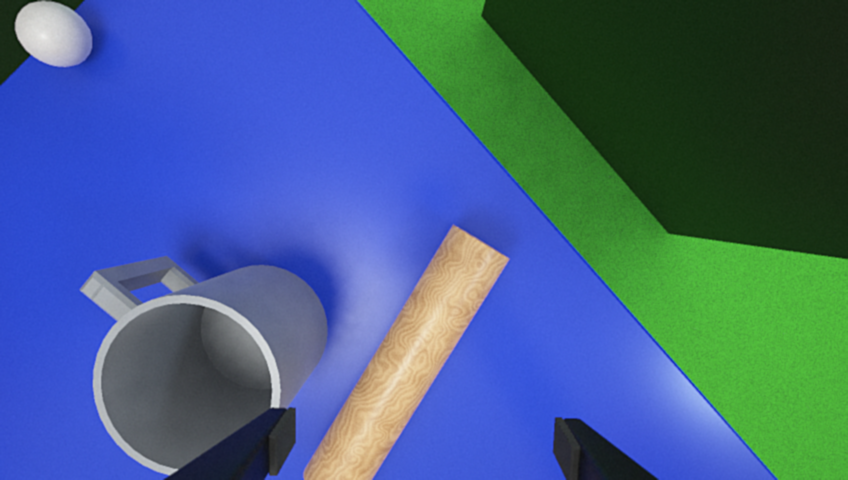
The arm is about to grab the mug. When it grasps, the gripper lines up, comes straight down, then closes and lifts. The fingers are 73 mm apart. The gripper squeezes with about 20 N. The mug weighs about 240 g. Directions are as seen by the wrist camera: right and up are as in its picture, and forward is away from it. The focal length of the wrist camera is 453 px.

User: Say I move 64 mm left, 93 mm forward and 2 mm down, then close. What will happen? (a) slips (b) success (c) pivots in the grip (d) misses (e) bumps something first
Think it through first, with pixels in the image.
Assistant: Open fingertips: [218, 351] and [367, 356]
Their height above the table: 68 mm
Way in: clear.
The fingers overlap it by 23 mm from their tips.
Width at the pads: 5 mm
Once gripped, the pads press on it head-on.
Weight: about 240 g
Center of mass: [229, 342], 44 mm horizontally from the middle of where it's gripped
The pads can hold that.
Answer: b
